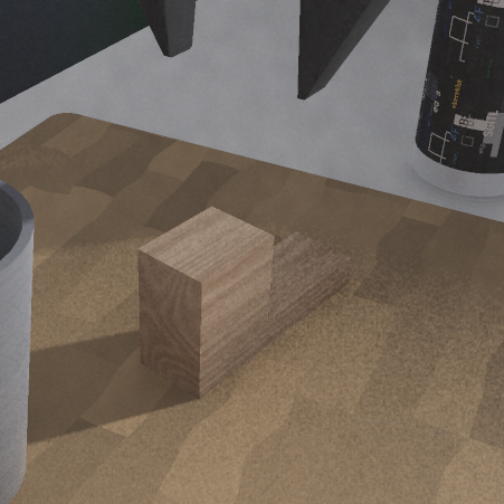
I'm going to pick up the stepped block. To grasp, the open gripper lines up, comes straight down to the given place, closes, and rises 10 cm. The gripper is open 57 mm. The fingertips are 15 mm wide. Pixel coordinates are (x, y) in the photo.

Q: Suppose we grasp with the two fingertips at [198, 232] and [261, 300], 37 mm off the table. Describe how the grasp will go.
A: It's held firmly, and lifts cleanly.
